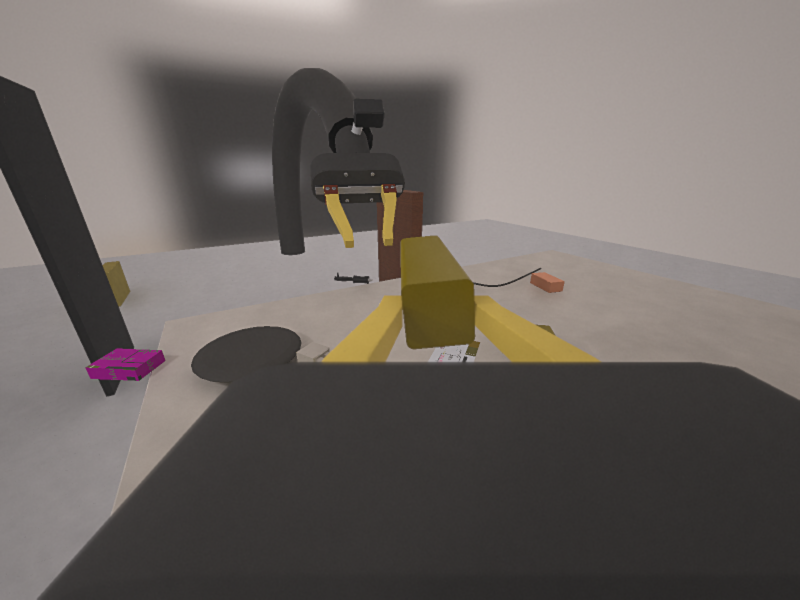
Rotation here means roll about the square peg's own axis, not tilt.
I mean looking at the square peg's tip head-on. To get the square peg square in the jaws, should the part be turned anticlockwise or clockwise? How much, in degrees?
Anticlockwise, 6°
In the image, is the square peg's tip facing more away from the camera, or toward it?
Away
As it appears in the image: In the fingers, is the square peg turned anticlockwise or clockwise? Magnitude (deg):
Anticlockwise, 6°
